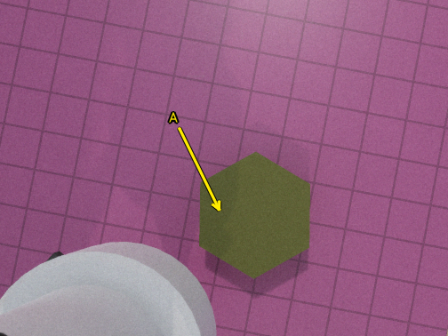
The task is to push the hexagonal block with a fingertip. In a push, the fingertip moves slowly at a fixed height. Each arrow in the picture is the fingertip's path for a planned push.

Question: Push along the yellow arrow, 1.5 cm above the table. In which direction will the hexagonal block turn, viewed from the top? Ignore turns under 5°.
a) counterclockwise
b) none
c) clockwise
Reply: a
